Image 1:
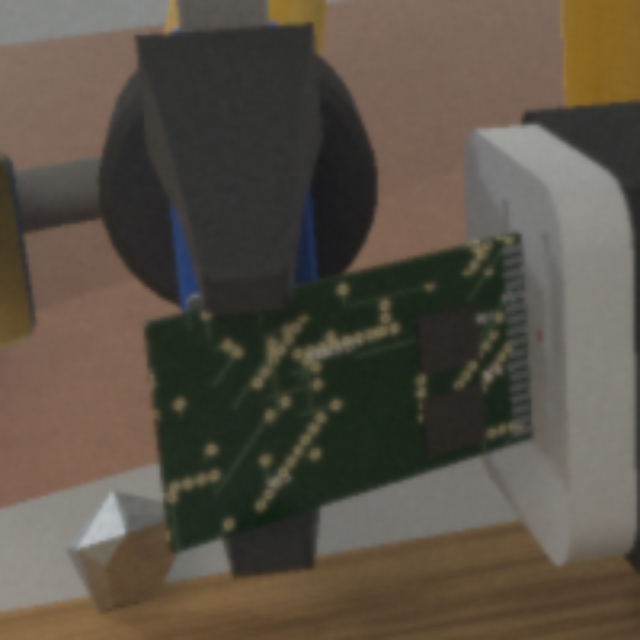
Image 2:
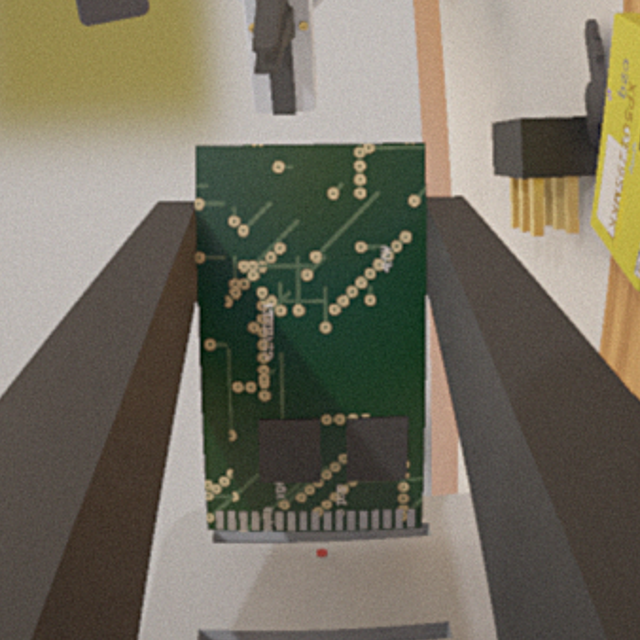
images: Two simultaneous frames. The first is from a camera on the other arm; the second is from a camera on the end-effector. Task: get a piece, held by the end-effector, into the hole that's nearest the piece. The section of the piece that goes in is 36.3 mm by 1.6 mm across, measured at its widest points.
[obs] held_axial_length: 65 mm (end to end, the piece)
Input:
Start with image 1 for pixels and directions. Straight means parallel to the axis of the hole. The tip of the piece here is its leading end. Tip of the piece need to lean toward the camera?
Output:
Yes
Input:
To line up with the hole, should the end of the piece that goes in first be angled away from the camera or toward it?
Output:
toward
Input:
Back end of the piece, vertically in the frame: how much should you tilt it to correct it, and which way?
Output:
7°, up
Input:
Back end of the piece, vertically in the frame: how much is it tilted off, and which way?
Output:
7°, down
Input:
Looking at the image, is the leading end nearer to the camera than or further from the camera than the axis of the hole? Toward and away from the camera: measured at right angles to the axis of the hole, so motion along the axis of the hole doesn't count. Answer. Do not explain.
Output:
Further
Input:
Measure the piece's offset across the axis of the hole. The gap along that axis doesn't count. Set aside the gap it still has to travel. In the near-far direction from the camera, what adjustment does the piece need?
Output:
Move it nearer the camera.
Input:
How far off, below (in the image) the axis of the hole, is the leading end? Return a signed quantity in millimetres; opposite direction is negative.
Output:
-1.7
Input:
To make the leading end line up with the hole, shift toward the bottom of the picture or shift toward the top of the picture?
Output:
Down
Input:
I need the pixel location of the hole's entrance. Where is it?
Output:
(549, 343)
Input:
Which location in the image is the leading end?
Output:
(525, 336)
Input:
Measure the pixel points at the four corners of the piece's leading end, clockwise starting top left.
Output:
(517, 231), (522, 233), (533, 438), (527, 435)
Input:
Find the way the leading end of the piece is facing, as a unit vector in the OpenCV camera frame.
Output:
[0.81, -0.20, 0.56]
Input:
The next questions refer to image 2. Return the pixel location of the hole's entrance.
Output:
(321, 535)
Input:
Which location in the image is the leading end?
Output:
(314, 530)
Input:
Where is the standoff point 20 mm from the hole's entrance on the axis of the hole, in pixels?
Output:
(318, 449)
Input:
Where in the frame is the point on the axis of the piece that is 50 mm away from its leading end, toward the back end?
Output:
(311, 241)
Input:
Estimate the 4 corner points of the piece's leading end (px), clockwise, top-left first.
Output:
(208, 526), (420, 524), (422, 528), (207, 530)
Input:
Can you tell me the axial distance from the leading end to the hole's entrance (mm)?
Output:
3.5 mm
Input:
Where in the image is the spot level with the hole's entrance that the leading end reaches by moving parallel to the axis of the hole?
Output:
(315, 543)
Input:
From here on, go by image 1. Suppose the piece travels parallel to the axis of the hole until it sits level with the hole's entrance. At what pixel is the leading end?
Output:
(545, 334)
